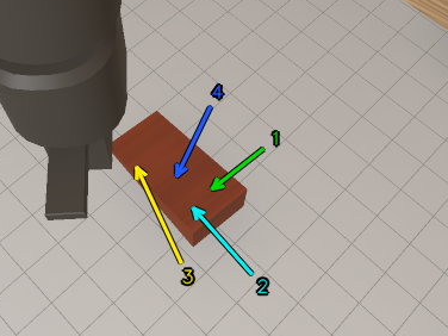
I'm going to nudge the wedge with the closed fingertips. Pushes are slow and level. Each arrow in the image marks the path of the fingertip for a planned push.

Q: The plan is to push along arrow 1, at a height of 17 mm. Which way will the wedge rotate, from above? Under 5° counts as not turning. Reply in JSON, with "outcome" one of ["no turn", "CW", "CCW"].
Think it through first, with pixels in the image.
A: The push goes from (262, 149) to (212, 188).
In the image, it goes mostly left.
The center of mass is at (185, 183). Projected to the push's height, it's at (185, 177).
The push's line passes below the center of mass.
Pushing left, below the center of mass, turns it clockwise.
Answer: {"outcome": "CW"}
